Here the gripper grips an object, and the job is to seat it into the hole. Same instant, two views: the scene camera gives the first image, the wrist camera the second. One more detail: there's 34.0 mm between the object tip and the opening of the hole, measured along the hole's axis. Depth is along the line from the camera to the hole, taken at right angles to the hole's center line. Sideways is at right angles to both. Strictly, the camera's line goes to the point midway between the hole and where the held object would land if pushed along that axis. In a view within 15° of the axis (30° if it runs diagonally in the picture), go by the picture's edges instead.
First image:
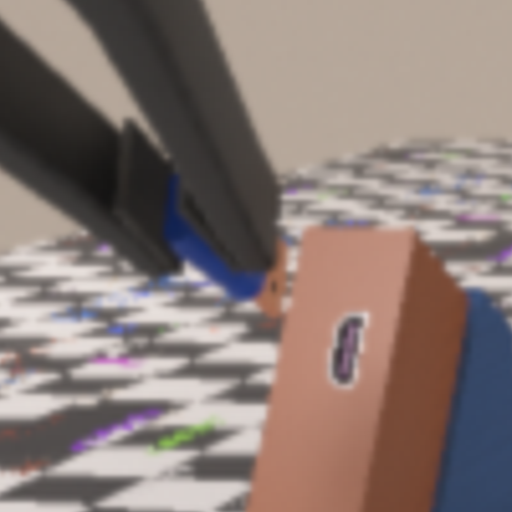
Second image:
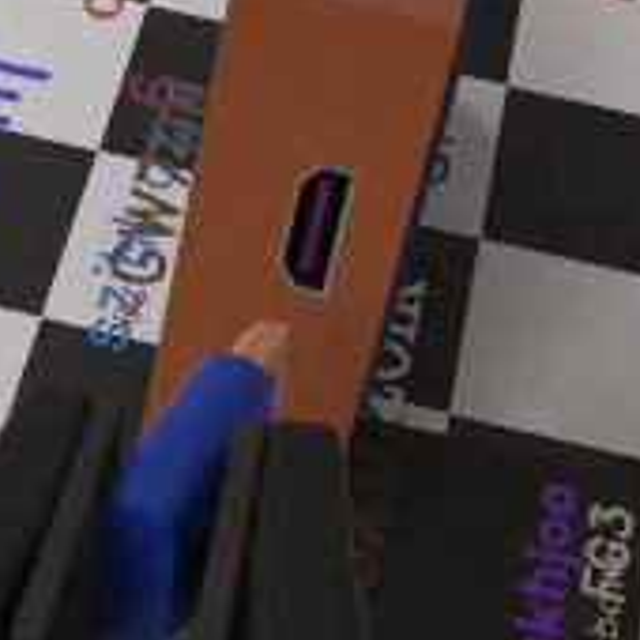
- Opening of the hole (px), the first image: (346, 349)
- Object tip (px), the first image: (276, 283)
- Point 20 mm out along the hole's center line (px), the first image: (306, 309)
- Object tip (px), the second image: (260, 387)
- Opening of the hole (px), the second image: (314, 229)
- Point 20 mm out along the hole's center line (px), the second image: (286, 311)
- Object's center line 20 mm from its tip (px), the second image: (187, 499)
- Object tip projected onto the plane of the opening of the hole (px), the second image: (312, 235)
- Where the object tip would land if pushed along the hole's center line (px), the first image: (345, 352)

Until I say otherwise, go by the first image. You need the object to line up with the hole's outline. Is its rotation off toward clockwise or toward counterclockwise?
It's off toward counterclockwise.

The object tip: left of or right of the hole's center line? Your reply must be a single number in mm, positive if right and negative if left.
-0.6

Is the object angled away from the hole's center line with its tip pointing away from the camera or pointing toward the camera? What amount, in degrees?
6° toward

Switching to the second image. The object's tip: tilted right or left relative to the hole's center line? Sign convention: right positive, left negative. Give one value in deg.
7
